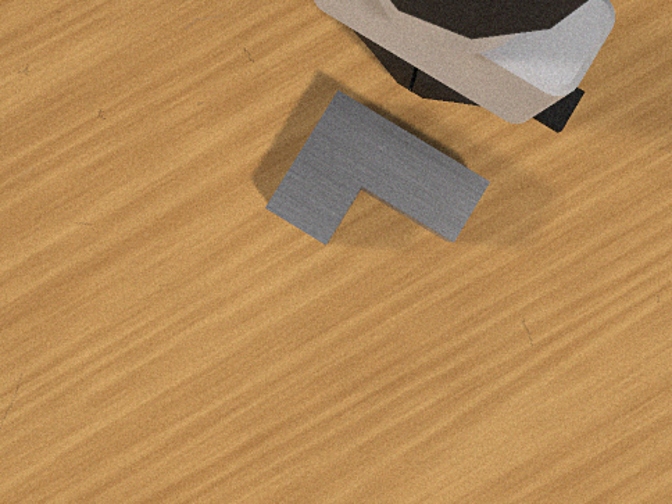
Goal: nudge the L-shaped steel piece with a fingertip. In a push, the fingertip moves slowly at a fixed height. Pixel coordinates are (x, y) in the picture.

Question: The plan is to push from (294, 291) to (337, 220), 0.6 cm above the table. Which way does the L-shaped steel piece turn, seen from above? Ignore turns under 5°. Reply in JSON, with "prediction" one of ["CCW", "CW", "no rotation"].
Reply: {"prediction": "no rotation"}
